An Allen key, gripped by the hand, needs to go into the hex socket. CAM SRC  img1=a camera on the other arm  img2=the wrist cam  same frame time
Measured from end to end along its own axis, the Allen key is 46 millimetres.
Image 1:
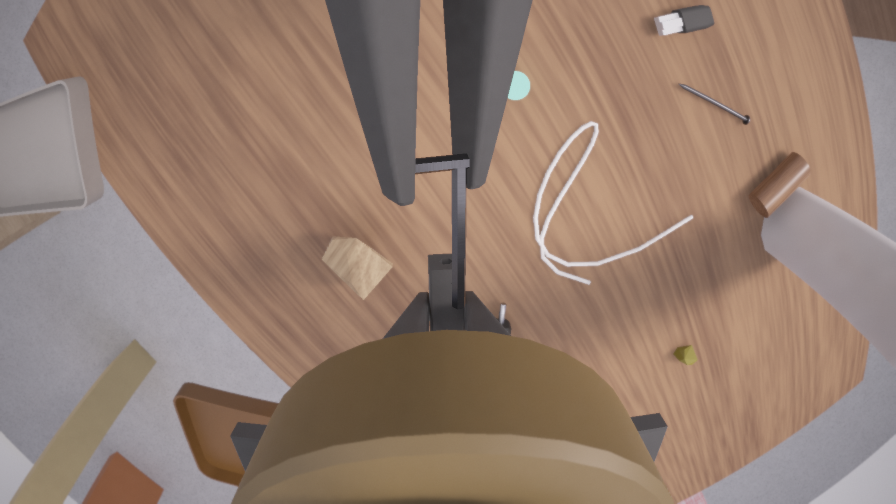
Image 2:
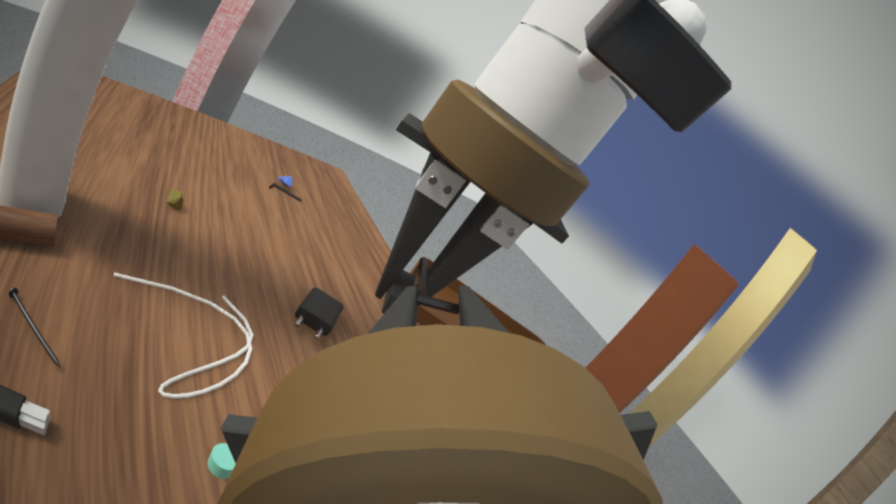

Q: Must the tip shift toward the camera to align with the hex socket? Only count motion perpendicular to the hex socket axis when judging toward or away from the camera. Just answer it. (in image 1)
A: No
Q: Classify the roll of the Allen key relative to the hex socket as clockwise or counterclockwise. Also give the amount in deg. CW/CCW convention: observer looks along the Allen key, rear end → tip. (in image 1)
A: Hard to tell from this view: probably between 1° counterclockwise and 34° counterclockwise. I'd look again from closer, or from another side.
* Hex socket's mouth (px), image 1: (445, 261)
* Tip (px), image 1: (458, 306)
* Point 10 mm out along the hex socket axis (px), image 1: (445, 236)
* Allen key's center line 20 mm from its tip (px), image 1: (459, 246)
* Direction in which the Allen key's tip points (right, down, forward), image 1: [0.01, 0.87, 0.49]
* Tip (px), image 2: (423, 260)
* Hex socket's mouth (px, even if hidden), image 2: (396, 308)
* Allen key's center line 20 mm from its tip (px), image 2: (423, 276)
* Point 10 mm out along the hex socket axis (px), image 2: (394, 318)
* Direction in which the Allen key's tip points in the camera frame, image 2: [-0.03, -0.35, 0.94]
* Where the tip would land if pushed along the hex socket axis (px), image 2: (423, 259)
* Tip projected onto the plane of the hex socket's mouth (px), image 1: (458, 311)
